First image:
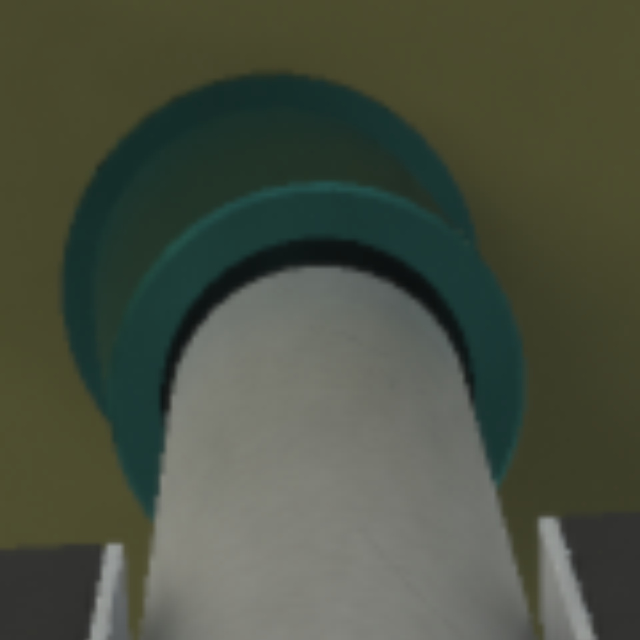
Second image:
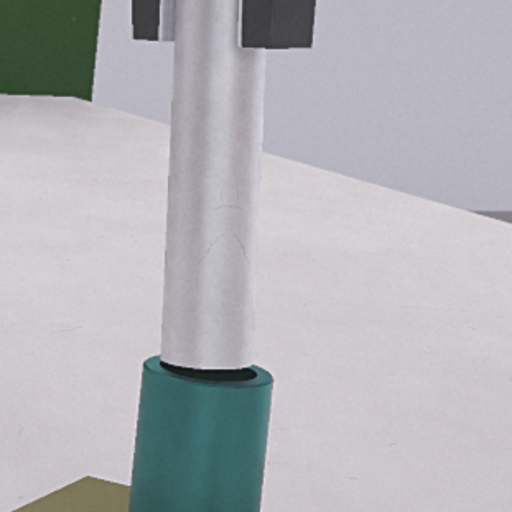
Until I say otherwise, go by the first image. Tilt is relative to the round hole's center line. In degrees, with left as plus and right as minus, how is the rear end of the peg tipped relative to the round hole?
+4°

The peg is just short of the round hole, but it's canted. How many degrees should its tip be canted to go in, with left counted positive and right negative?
+4°

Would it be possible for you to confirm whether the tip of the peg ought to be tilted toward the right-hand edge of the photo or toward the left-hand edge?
It ought to be tilted toward the left-hand edge.

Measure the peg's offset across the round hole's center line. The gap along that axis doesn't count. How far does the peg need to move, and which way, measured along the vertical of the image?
1 mm toward the top

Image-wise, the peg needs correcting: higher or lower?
Higher

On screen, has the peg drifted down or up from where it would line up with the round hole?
Down
